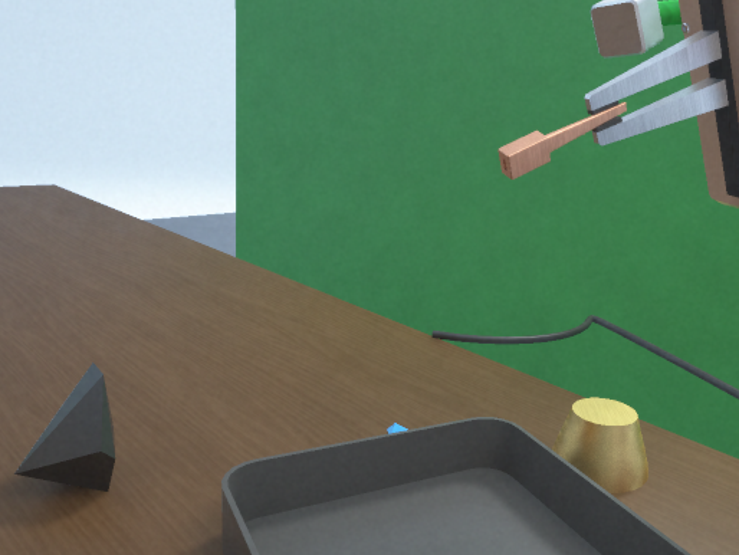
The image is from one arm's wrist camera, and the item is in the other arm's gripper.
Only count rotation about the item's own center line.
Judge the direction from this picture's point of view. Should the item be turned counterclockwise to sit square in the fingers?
Yes
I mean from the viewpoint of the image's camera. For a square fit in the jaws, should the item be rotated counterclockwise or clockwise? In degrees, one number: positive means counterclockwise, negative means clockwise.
16
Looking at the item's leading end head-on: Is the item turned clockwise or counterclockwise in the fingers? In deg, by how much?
16 degrees clockwise
